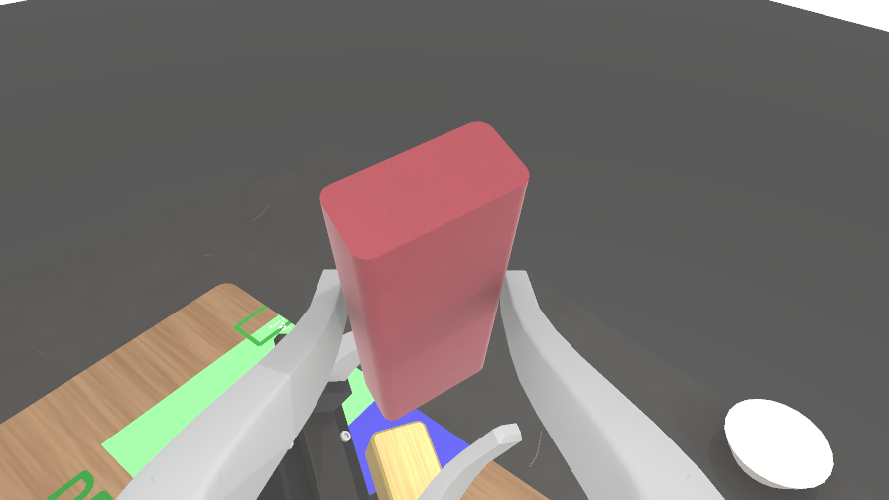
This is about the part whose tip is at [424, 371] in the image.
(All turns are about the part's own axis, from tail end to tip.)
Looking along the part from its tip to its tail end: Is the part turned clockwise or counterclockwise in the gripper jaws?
Clockwise

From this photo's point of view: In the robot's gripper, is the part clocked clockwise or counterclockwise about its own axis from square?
Counterclockwise

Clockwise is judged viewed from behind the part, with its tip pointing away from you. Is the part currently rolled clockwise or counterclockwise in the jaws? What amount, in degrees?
31° counterclockwise

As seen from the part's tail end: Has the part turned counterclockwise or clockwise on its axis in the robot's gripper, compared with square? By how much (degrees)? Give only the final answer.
31° counterclockwise
